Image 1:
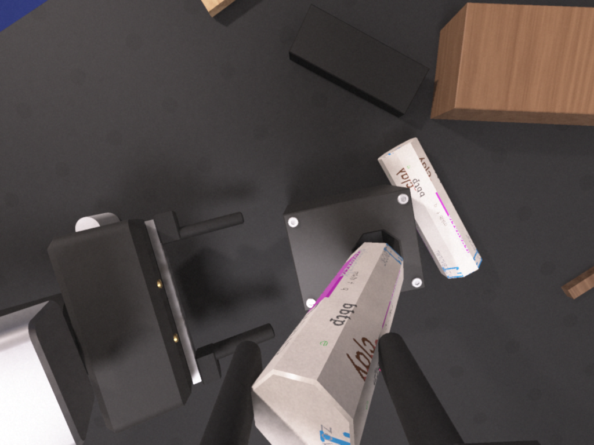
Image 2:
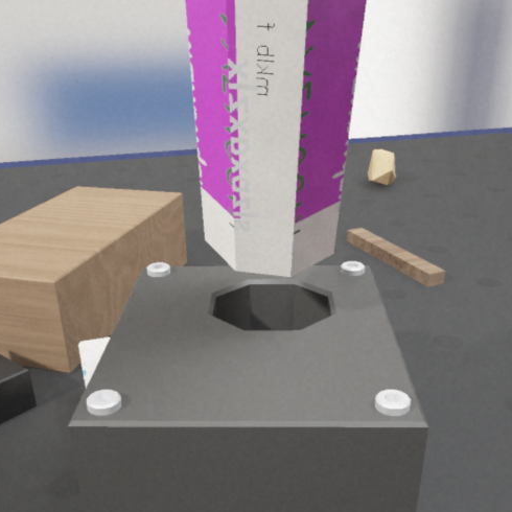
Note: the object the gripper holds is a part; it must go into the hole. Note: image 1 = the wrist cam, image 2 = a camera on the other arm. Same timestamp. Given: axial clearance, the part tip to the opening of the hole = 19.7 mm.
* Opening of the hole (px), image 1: (377, 254)
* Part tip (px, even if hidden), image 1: (376, 266)
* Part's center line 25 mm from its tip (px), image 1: (366, 286)
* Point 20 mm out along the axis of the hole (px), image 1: (386, 264)
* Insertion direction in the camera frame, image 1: [0.02, -0.16, 0.99]
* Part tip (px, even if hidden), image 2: (272, 231)
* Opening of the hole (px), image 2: (271, 302)
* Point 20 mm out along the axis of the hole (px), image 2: (271, 222)
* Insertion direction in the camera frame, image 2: [0.02, 0.87, 0.49]
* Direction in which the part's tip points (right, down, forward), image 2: [0.01, 0.59, 0.81]
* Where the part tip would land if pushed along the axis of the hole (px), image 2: (272, 311)
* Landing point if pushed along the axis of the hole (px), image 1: (369, 256)

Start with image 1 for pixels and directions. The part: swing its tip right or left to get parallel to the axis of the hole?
Left

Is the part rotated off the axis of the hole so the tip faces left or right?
Right

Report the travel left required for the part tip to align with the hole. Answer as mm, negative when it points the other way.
-5.2

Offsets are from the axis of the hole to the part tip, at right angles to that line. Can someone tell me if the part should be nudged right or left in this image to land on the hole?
It should be nudged right.

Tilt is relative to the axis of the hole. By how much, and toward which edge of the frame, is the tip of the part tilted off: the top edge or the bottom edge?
6° toward the top edge

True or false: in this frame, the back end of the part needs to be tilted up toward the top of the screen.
True

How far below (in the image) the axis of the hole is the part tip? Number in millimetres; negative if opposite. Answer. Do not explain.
+1.3
